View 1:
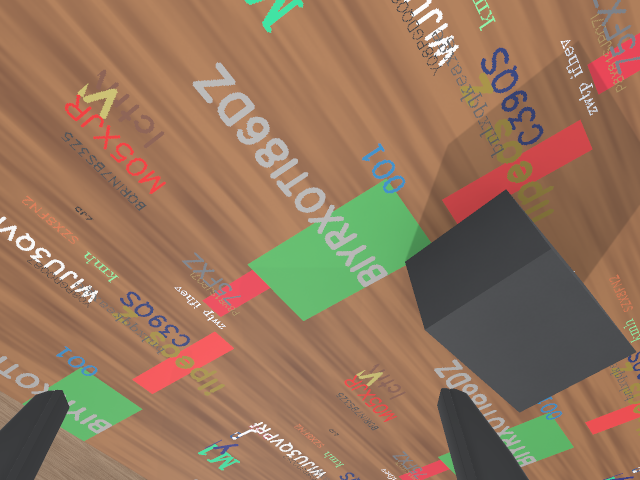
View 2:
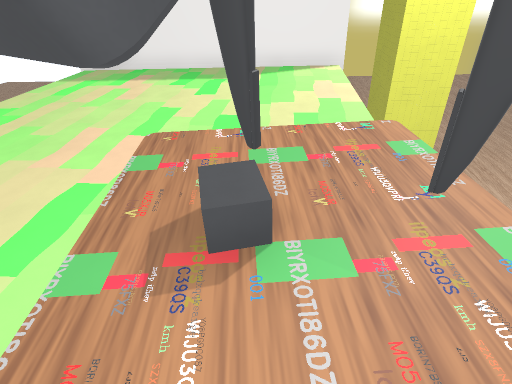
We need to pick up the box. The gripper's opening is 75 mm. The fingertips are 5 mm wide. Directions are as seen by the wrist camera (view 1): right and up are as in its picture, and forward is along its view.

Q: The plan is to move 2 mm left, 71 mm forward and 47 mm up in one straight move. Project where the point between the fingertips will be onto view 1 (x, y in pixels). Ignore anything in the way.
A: (277, 197)

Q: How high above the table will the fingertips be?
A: 9 mm

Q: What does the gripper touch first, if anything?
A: Nothing

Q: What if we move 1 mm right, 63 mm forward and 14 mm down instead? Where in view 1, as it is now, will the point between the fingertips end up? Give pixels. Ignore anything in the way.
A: (284, 376)

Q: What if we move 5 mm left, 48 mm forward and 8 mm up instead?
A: (258, 320)

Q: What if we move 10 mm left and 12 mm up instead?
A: (203, 337)

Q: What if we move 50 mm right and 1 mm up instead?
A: (500, 391)
